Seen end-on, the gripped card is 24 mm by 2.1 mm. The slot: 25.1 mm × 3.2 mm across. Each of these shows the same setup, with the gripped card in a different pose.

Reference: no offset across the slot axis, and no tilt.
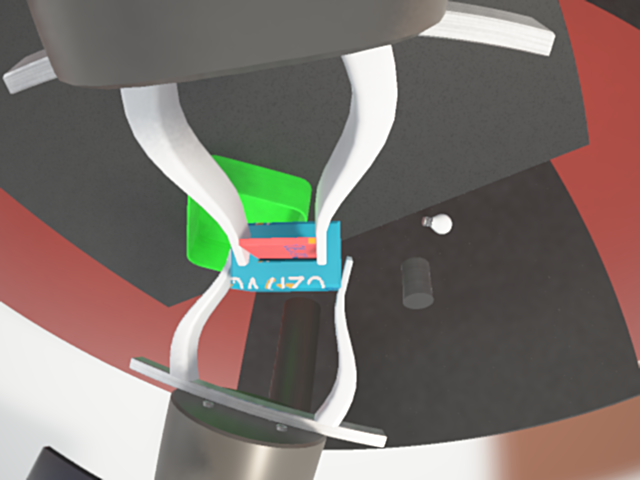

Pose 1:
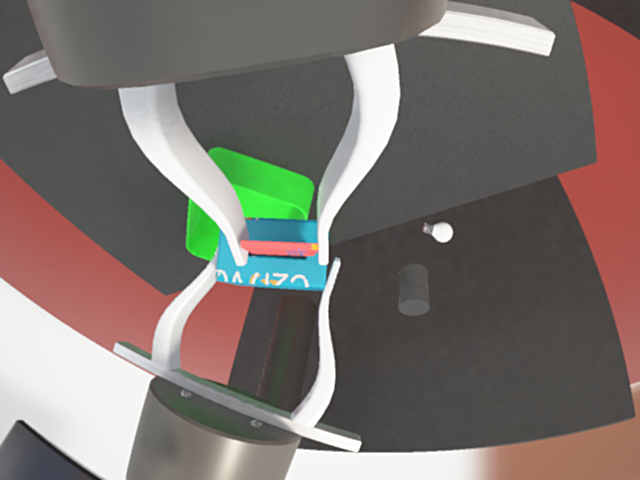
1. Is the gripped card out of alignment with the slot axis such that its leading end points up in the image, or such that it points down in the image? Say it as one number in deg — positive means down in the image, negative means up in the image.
-4

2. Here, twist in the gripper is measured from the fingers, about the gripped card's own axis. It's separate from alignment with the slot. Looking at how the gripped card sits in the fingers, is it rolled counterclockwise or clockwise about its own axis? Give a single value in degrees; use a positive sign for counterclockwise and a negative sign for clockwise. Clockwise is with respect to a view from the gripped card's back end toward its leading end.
-3

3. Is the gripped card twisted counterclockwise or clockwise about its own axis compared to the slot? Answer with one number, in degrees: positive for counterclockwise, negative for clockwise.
1

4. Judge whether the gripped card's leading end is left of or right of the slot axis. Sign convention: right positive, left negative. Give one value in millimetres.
3.6

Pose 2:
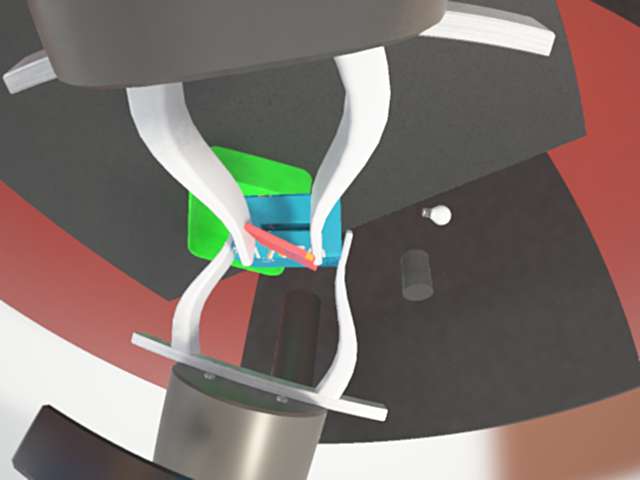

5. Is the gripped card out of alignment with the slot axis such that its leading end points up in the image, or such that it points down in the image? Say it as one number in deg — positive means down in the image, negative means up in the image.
0

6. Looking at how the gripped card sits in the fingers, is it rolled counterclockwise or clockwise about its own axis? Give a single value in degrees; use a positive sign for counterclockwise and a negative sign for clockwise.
-26

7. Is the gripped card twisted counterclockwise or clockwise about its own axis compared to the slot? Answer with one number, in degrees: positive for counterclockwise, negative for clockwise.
-26

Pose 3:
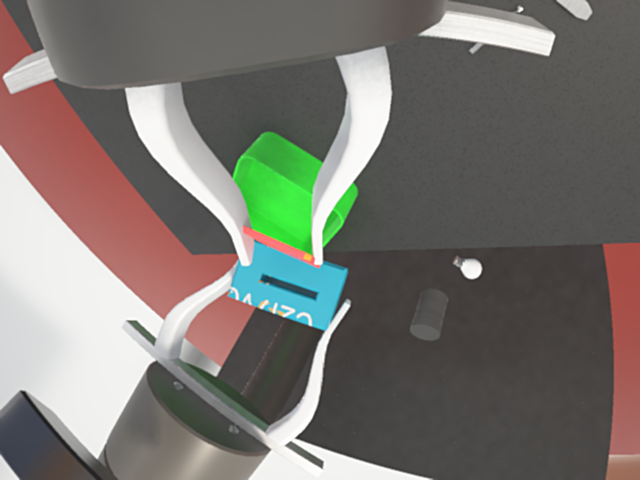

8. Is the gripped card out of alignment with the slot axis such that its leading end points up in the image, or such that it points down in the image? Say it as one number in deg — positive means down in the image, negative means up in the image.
0

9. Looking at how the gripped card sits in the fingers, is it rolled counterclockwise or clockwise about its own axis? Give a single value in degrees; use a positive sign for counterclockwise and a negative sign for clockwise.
-25

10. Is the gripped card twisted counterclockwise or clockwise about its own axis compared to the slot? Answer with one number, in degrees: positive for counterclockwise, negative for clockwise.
-6

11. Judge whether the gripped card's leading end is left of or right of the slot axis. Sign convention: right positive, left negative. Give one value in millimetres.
3.1

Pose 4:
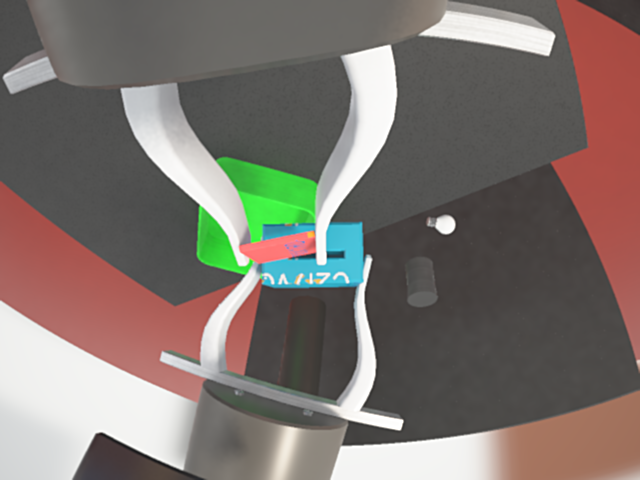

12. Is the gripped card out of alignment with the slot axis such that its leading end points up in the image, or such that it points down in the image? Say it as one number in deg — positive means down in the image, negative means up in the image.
0

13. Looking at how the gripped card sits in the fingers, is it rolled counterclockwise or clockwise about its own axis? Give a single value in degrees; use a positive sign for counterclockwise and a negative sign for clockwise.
10

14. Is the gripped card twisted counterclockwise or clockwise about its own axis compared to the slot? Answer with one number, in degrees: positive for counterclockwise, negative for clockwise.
10

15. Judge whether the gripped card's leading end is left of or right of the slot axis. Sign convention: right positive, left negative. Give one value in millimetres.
-10.7

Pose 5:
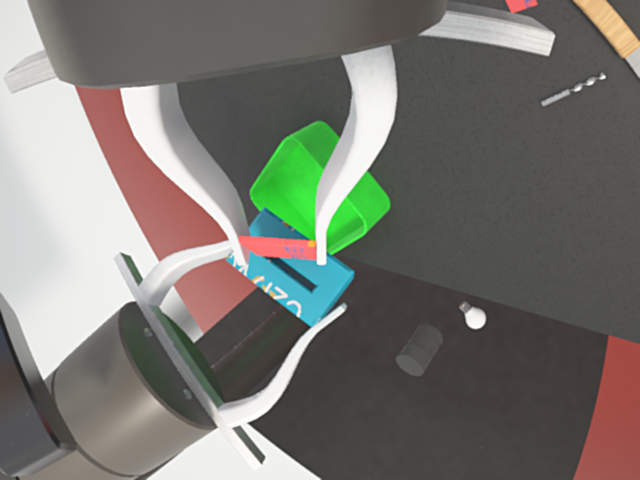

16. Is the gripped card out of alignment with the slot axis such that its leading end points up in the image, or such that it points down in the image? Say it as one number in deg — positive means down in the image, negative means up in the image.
0

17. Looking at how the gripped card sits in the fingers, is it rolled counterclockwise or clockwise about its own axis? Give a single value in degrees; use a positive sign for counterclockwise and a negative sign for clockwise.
-5

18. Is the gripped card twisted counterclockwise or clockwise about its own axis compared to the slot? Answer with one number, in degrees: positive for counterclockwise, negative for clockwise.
32

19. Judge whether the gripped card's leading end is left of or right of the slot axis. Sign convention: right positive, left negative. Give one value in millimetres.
-0.2

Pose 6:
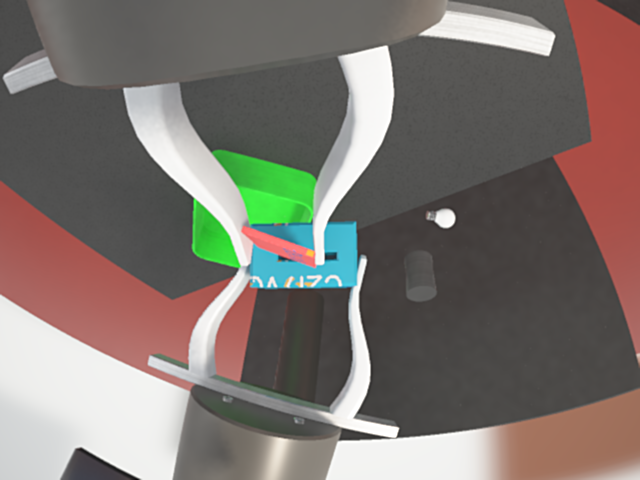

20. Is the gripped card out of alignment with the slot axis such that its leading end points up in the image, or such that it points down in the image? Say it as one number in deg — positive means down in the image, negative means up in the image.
2

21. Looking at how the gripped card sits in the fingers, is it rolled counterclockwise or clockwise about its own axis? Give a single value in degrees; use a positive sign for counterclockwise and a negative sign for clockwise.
-21

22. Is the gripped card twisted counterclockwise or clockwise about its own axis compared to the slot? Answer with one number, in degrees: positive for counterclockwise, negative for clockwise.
-21

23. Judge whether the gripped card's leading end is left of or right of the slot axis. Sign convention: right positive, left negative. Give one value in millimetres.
-7.3

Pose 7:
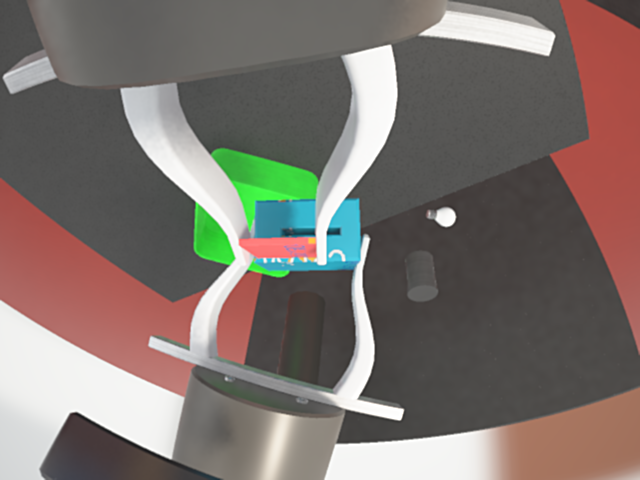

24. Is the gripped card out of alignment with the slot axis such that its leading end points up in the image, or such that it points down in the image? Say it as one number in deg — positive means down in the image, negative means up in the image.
0

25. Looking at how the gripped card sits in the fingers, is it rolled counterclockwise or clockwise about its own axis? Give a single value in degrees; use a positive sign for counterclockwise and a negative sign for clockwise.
0

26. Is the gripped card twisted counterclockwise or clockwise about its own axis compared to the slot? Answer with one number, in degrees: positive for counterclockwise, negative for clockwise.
0

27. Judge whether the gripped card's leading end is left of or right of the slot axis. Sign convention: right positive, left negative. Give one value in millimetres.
-8.7
